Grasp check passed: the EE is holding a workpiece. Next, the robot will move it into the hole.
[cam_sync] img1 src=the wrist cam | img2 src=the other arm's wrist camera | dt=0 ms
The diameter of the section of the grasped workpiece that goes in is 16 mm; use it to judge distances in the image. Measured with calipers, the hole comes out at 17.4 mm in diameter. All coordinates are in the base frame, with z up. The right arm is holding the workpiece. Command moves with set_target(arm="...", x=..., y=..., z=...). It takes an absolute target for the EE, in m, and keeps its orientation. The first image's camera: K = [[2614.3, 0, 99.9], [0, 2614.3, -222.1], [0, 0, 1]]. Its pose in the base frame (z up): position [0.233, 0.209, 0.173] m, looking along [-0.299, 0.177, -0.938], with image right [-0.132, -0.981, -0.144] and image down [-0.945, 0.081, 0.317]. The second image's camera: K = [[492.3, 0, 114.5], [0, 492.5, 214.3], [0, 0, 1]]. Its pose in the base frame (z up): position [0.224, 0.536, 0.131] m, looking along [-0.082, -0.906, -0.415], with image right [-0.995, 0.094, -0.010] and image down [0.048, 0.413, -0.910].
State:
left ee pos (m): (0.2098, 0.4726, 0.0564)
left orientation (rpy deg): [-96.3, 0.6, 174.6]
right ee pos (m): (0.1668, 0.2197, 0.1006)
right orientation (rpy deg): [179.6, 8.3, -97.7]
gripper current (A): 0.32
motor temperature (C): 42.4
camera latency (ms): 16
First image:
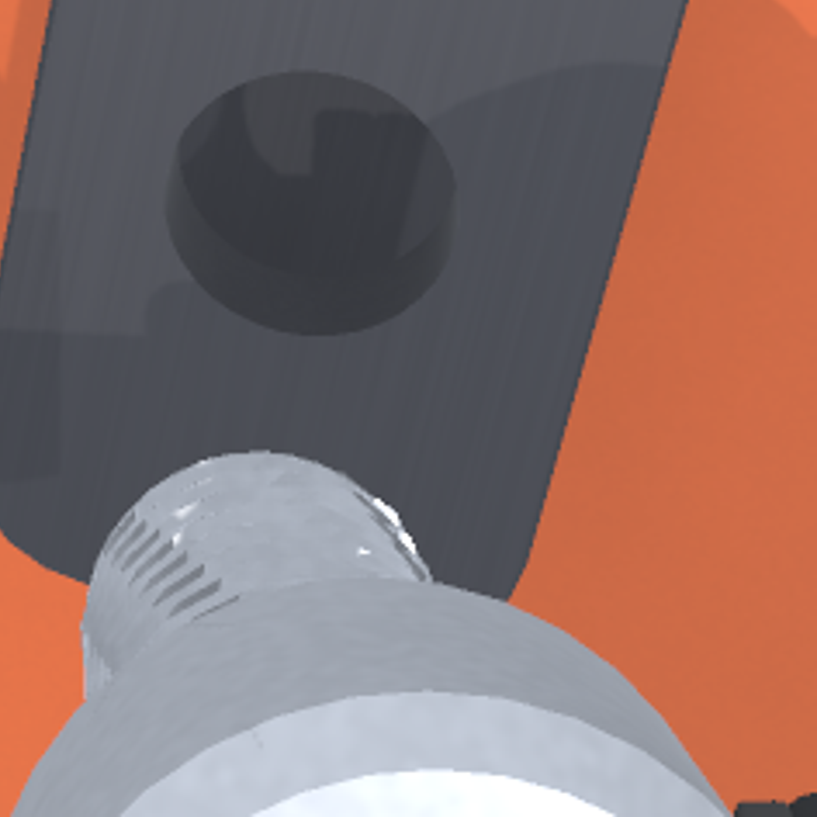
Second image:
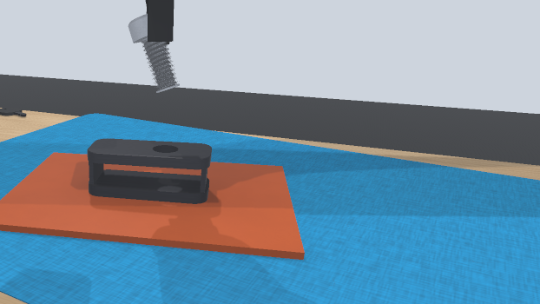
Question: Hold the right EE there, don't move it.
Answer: set_target(arm="right", x=0.1668, y=0.2197, z=0.1006)
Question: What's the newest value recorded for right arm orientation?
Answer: [179.6, 8.3, -97.7]
